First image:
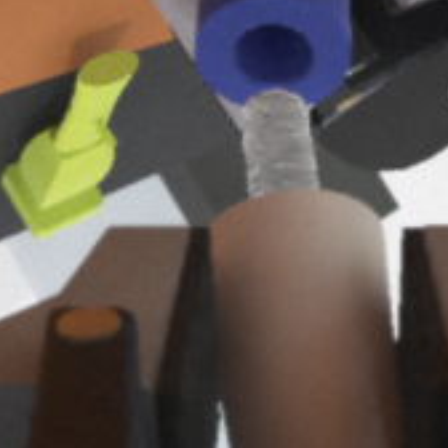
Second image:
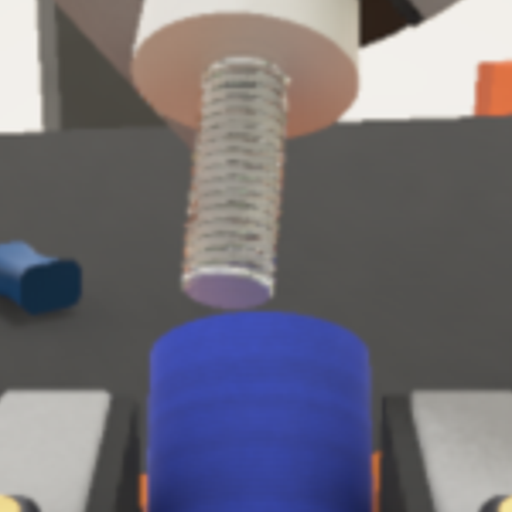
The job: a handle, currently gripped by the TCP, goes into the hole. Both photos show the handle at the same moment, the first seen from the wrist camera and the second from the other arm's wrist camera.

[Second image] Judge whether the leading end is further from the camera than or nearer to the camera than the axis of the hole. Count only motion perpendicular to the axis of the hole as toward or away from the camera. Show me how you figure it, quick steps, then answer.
The second image: leading end at (227, 291), hole at (259, 361)
The first image: leading end at (274, 112), hole at (272, 56)
Let g be the gap along the axis, d the offset away from the second image's camera, and s the offset to the right in the second image
s ≈ -2.8 mm
In the second image it looks 5.9 mm out along the axis: 0.91 g - 0.42 d - 0.01 s = 5.9
In the first image it looks 0.3 mm across the axis (right is positive): -0.78 d + 0.63 s = 0.3
Solving: g = 5.2 mm, d = -2.6 mm
Answer: nearer

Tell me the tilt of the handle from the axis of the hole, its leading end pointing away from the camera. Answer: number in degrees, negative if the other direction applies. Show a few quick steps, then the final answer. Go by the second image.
Leading end at (227, 291)
20 mm back along its center line: (245, 83)
If it were straight, that would be at (228, 92)
The difference has a component of 10.6 px nearer to the camera
At about 6.89 px/mm, that's 10.6 / 6.89 = 1.5 mm
Its rear end leans asin(1.5 / 20) = 4° that way, so its leading end points further from the camera
Answer: 4

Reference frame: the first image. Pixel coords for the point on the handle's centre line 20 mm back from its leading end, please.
(291, 247)

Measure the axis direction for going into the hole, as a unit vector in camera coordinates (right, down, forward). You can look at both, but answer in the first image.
[-0.01, -0.82, 0.58]

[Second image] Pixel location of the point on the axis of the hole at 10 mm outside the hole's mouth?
(259, 257)

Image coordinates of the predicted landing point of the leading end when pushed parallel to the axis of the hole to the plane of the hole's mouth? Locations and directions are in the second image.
(226, 347)

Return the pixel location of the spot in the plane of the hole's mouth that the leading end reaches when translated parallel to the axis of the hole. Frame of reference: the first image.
(274, 80)

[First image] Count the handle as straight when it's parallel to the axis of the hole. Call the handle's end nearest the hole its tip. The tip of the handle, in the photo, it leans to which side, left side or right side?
left
